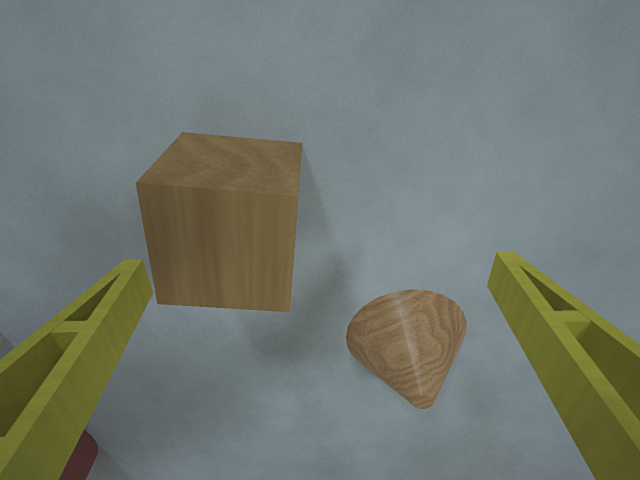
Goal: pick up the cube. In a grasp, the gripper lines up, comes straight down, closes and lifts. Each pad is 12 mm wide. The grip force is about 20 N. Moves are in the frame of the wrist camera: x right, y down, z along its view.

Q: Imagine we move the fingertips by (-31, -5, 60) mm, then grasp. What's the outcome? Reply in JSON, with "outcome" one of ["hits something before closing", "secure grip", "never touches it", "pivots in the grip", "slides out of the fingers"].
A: {"outcome": "secure grip"}

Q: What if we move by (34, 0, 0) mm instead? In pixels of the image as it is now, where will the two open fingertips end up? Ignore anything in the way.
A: (268, 276) and (611, 269)

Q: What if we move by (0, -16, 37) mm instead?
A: (191, 225) and (448, 219)
